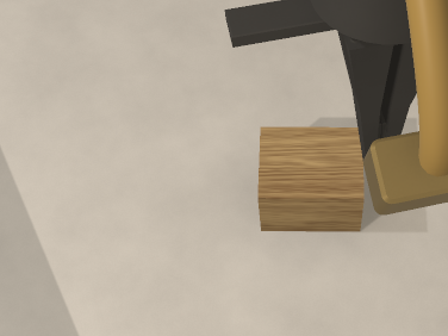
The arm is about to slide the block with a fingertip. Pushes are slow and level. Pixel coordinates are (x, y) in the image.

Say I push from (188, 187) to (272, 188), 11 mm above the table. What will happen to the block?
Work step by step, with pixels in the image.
In the image, it goes mostly right.
The center of mass is at (311, 179). Projected to the push's height, it's at (310, 188).
The push's line passes through the center of mass.
Pushing right, through the center of mass, slides it with almost no turn.
Answer: It slides along with almost no turn.
